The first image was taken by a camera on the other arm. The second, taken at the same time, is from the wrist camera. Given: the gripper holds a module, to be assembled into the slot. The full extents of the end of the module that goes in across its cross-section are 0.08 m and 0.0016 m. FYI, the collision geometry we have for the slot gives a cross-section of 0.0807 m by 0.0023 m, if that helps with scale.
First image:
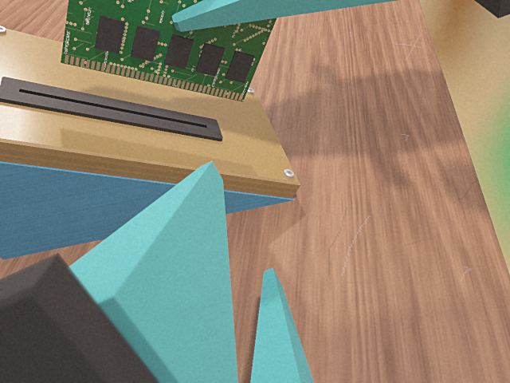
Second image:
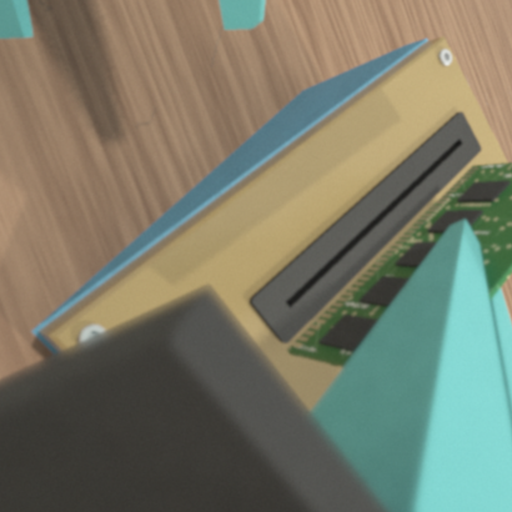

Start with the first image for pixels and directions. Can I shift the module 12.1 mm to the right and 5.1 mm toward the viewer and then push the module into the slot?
Not yet. That move goes the wrong way. Shift the module 12.1 mm to the left and 5.1 mm toward the viewer. Then push it straight in.
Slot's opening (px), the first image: (121, 110)
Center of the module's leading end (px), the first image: (159, 83)
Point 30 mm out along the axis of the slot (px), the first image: (138, 48)
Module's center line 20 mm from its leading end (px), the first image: (171, 40)
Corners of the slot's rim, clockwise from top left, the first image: (22, 89), (204, 124), (205, 127), (22, 92)
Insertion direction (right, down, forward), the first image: [-0.39, 0.72, 0.58]
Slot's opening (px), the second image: (385, 213)
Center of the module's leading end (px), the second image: (393, 247)
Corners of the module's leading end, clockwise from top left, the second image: (291, 344), (469, 168), (471, 172), (295, 349)
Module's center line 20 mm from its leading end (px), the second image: (444, 249)
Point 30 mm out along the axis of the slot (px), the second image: (452, 211)
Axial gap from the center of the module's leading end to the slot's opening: 15.7 mm
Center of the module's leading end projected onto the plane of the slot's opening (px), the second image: (360, 246)
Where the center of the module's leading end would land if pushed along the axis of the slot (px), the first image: (150, 112)
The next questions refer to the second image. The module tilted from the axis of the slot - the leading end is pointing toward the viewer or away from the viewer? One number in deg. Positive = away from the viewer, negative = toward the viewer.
-2
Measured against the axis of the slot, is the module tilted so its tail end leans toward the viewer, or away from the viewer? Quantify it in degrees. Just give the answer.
2° away
